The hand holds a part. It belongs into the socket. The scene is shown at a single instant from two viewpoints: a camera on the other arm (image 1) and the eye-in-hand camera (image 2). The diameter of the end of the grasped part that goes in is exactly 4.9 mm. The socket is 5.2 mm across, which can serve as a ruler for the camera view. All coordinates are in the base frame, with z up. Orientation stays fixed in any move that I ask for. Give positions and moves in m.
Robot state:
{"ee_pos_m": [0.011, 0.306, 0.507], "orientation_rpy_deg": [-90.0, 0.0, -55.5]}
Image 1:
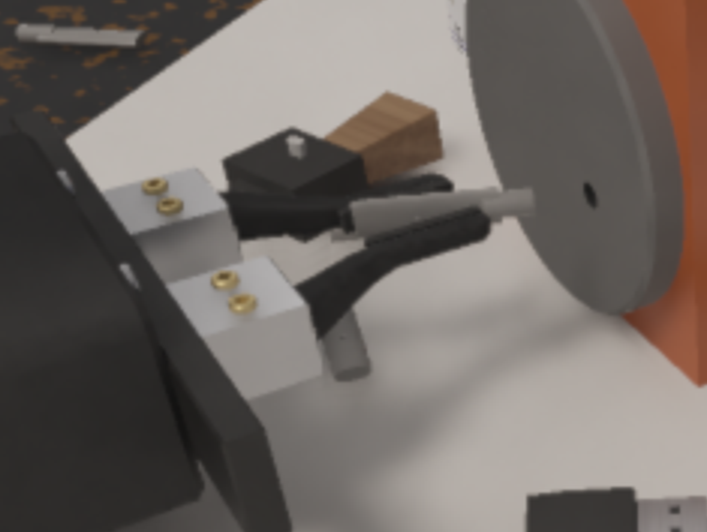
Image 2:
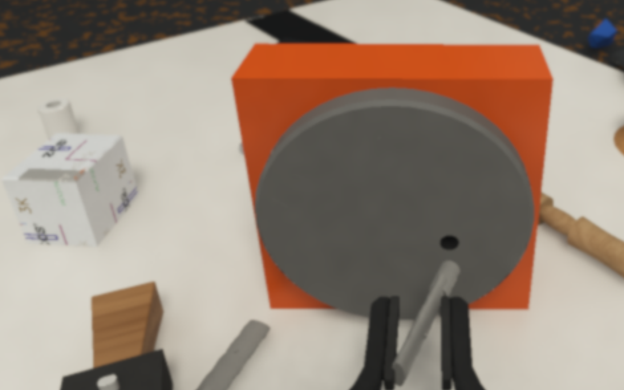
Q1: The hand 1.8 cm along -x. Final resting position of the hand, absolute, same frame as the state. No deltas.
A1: [-0.007, 0.306, 0.507]
